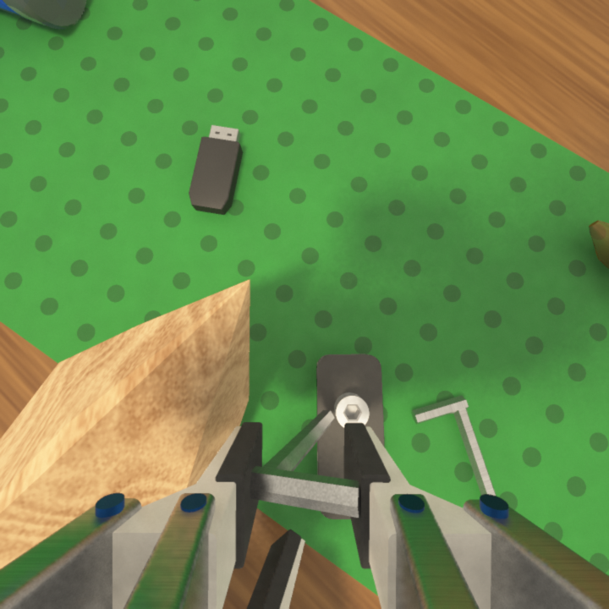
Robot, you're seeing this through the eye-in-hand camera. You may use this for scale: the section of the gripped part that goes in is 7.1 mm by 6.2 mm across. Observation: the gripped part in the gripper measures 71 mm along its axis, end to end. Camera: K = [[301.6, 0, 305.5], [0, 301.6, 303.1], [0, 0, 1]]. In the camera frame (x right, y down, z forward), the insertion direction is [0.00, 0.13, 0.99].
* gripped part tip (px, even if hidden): (327, 416)
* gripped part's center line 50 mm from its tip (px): (289, 458)
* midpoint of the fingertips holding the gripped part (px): (303, 454)
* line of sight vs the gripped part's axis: 19°
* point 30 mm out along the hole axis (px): (365, 431)
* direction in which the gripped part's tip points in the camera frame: [0.30, 0.11, 0.95]
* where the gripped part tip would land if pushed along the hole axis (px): (326, 416)
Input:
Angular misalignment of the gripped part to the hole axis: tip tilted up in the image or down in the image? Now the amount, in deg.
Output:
up, 1°
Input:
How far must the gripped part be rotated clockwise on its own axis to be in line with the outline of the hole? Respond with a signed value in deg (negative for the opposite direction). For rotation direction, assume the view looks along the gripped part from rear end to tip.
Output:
-1
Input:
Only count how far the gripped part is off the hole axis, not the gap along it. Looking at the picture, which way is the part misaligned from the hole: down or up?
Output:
Down
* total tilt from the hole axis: 18°
